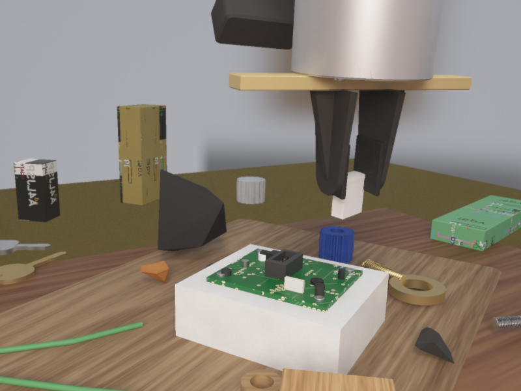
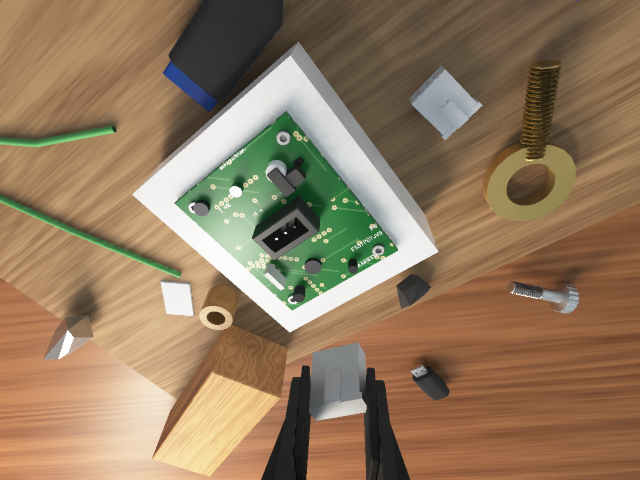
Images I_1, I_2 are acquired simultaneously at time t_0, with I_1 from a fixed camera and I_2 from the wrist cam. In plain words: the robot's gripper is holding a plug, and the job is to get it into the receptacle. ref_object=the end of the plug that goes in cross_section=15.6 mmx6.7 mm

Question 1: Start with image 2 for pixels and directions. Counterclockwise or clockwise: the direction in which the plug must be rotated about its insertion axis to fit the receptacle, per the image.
counterclockwise
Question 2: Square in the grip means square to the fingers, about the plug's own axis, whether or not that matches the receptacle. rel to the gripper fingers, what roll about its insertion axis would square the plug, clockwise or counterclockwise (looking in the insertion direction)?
clockwise
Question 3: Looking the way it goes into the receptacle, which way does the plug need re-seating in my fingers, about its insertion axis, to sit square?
Clockwise
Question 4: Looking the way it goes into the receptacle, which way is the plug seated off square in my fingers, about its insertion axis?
Counterclockwise
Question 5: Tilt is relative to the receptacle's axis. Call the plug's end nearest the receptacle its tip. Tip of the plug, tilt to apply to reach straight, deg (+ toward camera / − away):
-4°
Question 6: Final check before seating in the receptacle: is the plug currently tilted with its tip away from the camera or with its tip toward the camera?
It is tilted with its tip 4° toward the camera.
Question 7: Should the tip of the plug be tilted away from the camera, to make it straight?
Yes
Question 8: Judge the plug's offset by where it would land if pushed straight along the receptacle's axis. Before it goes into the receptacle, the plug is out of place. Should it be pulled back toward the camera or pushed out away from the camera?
Pulled back
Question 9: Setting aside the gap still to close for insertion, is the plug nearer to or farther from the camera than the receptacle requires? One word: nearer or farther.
farther
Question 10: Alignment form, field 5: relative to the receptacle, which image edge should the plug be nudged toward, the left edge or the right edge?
Left edge
